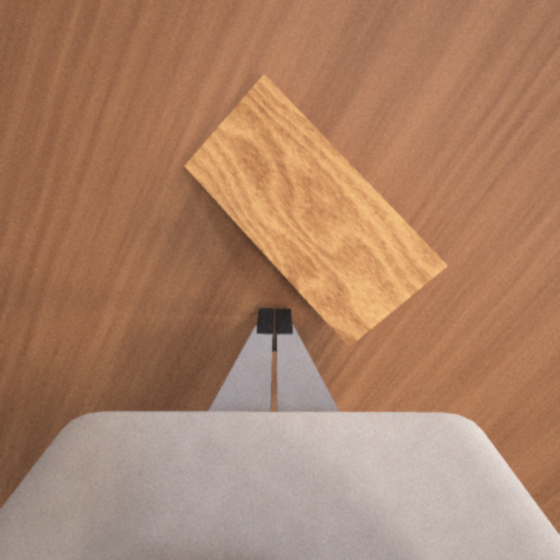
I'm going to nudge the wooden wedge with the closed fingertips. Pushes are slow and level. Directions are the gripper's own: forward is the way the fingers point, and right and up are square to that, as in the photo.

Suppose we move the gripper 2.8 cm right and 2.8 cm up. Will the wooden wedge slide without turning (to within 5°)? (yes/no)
no
